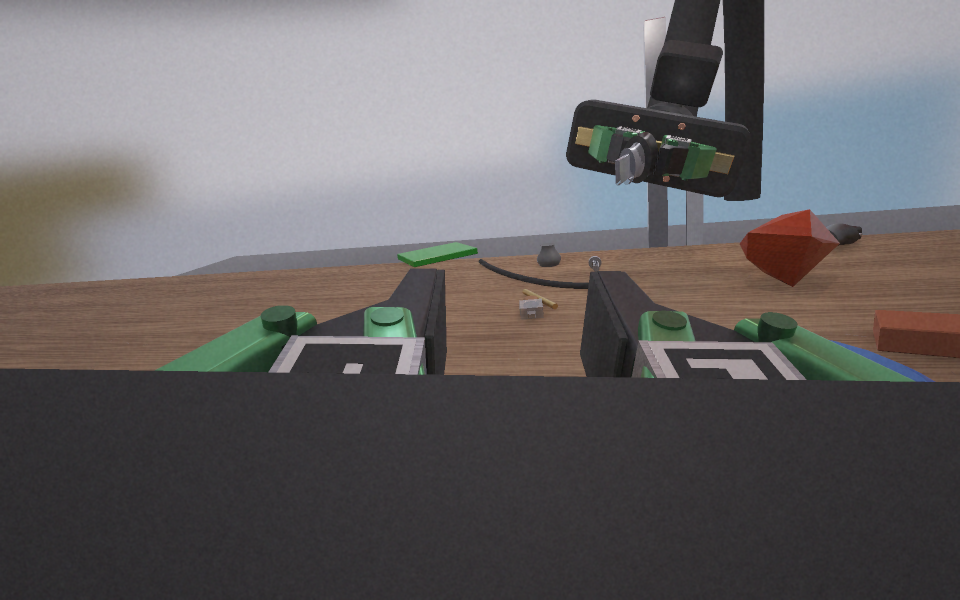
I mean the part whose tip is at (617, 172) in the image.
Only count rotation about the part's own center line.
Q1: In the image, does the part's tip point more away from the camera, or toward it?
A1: toward
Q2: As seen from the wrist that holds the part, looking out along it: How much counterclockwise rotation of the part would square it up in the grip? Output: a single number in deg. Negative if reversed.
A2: 16
